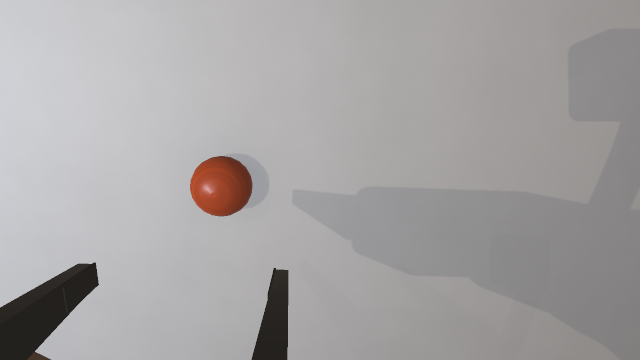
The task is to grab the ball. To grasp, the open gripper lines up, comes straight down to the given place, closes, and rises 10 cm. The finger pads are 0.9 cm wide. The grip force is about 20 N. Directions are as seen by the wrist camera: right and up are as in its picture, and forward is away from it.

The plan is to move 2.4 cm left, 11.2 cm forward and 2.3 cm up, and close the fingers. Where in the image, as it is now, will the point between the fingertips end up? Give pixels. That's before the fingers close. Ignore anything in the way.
(210, 197)

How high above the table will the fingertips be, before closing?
4.6 cm

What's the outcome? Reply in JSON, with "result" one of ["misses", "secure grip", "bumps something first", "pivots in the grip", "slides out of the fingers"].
{"result": "misses"}

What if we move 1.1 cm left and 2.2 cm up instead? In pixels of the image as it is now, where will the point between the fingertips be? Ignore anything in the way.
(155, 215)

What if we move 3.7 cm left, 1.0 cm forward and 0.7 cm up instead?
(99, 252)
